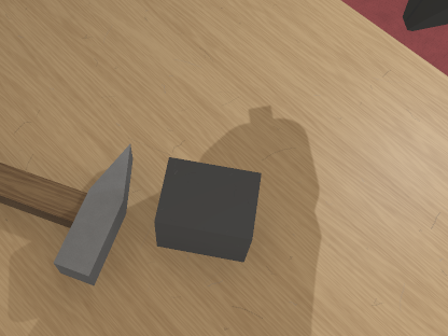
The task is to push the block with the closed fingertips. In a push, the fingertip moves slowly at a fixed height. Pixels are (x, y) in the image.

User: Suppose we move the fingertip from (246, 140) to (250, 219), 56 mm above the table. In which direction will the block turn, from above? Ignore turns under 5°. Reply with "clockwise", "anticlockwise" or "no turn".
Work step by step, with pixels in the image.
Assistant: In the image, it goes mostly down.
The center of mass is at (207, 211). Projected to the push's height, it's at (208, 200).
The push's line passes right of the center of mass.
Pushing down, right of the center of mass, turns it clockwise.
Answer: clockwise
